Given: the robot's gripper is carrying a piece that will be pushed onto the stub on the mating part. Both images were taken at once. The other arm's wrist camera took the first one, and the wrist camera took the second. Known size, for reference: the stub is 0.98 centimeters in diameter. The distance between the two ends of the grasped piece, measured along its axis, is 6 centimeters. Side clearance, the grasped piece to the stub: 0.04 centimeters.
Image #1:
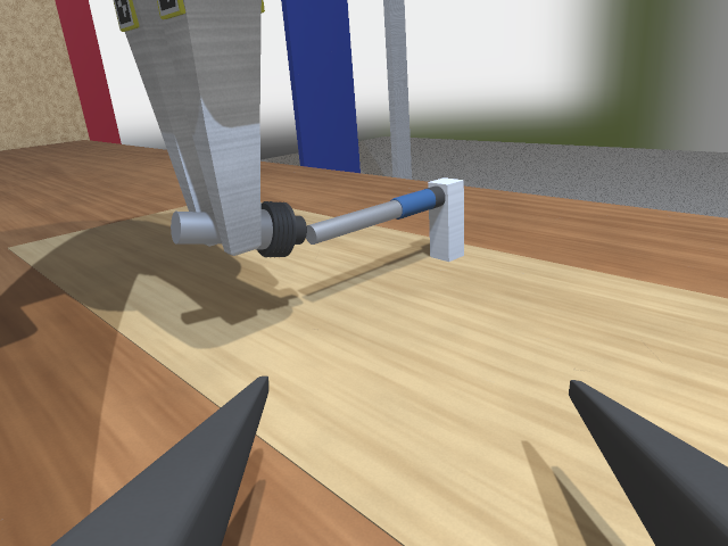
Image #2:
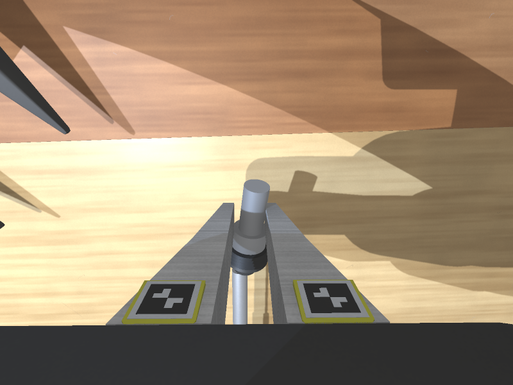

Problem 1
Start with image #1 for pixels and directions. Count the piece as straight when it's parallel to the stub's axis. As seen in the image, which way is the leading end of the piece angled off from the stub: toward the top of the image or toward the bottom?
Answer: bottom
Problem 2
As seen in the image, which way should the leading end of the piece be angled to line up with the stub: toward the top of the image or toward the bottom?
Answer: top
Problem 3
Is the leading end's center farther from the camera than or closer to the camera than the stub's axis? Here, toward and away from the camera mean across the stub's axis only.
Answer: Farther
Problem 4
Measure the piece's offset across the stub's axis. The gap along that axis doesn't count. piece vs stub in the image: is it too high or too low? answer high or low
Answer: high
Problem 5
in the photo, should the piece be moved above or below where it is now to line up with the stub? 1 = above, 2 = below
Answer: 2
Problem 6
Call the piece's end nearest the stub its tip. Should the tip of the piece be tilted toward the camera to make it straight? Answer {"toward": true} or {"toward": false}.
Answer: {"toward": false}
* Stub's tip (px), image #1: (310, 235)
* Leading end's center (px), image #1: (300, 230)
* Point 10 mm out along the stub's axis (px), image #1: (293, 240)
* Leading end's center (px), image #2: (244, 267)
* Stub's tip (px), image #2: (239, 269)
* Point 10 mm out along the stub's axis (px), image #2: (239, 255)
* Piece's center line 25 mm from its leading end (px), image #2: (249, 236)
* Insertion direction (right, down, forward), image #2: [-0.01, 0.95, 0.32]
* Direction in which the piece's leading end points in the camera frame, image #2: [-0.13, 0.84, 0.53]
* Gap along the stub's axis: 3 mm
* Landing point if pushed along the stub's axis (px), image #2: (244, 272)
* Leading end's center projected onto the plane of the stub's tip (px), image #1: (305, 228)
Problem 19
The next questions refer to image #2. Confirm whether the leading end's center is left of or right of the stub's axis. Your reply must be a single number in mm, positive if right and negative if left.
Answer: 3
